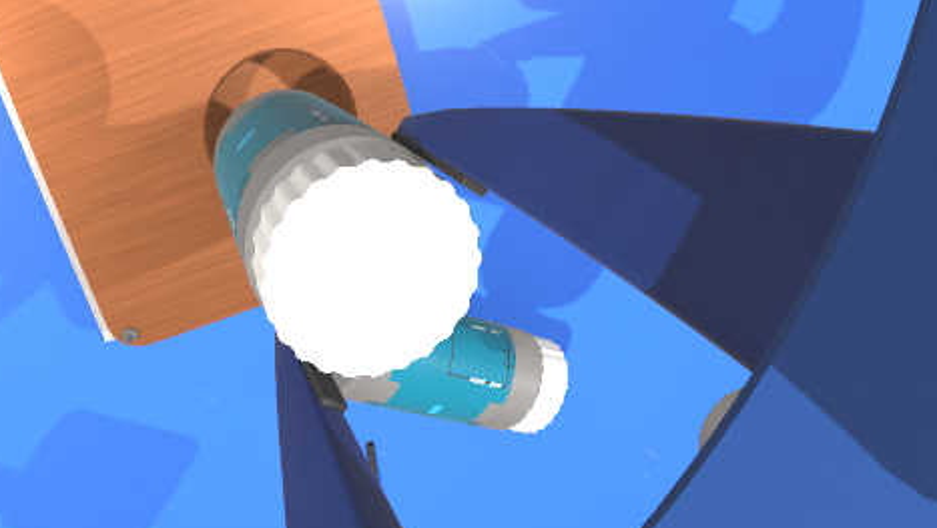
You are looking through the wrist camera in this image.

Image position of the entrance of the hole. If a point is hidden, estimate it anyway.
[282, 127]

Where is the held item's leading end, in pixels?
[284, 160]

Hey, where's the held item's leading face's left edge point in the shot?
[220, 159]

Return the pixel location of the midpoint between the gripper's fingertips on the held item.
[347, 232]

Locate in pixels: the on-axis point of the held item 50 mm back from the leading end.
[326, 212]

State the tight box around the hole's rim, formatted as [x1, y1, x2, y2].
[207, 52, 353, 200]

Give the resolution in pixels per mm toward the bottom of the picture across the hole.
3.5

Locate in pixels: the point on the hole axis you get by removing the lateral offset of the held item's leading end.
[294, 140]

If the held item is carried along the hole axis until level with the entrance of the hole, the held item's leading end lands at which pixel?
[272, 146]

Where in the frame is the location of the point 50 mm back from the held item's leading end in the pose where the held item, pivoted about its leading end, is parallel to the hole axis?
[338, 222]

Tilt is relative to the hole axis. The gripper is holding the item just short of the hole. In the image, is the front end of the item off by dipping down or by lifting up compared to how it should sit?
down

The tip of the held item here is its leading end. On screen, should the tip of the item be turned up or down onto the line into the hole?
up

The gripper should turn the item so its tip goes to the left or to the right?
So the tip goes to the left.

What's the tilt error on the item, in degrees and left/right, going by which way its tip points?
2.9° right

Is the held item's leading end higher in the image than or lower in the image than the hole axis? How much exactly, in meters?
lower, 0.0053 m

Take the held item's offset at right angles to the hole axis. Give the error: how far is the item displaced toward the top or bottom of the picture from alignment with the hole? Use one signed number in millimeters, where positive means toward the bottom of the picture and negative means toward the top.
+5.3 mm

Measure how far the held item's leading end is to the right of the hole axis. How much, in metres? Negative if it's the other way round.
-0.0025
